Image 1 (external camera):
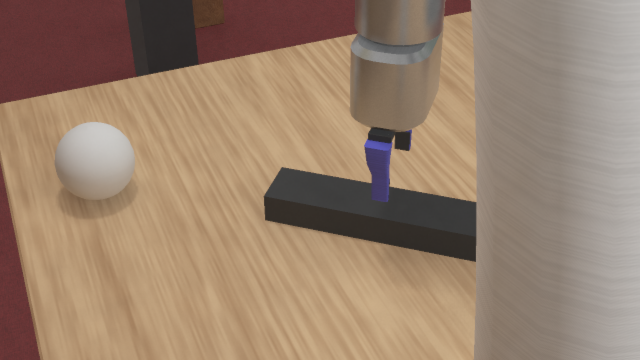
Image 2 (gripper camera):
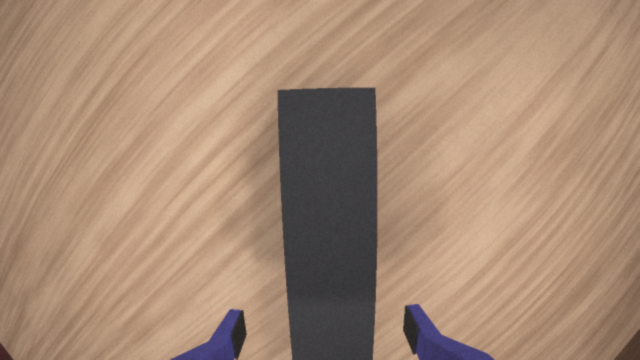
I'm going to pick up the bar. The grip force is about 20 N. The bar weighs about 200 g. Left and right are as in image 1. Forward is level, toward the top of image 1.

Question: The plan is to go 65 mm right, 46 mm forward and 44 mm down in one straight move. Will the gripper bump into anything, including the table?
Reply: Yes.
